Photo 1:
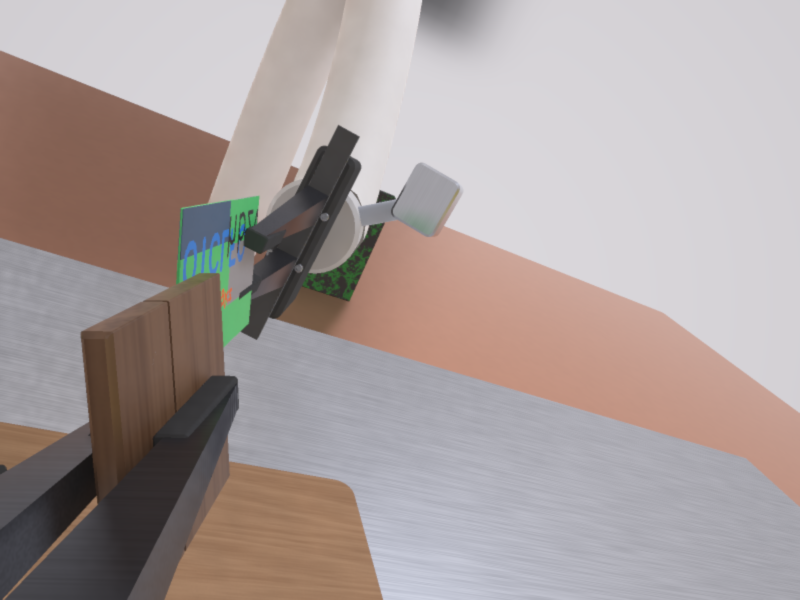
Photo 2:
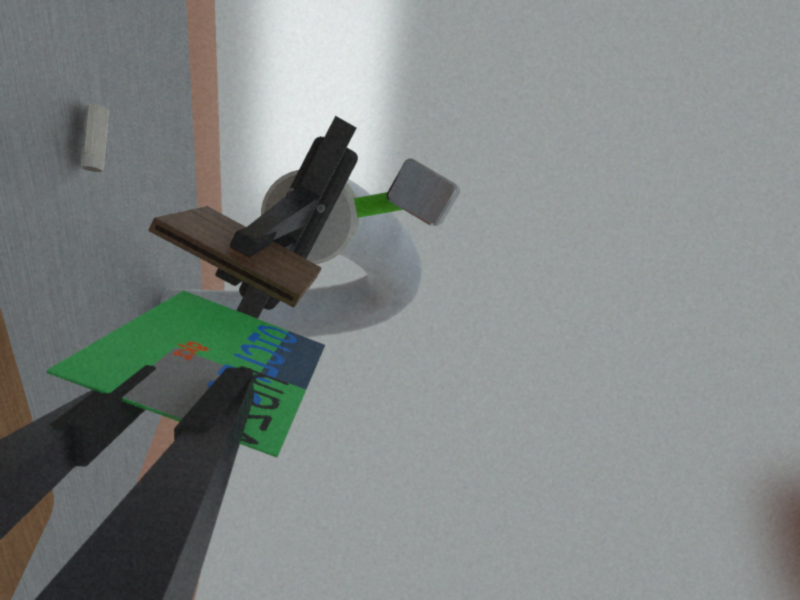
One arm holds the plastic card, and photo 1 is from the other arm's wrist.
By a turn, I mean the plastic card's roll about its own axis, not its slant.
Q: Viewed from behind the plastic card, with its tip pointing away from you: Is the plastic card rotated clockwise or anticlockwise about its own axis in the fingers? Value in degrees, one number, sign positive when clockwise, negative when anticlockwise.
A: 20

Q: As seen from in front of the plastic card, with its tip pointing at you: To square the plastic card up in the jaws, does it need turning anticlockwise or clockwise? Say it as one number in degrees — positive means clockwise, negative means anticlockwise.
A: 20

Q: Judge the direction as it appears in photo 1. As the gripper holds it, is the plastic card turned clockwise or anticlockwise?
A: Anticlockwise

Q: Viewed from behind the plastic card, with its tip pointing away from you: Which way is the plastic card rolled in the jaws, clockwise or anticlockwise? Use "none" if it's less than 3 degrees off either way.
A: Clockwise
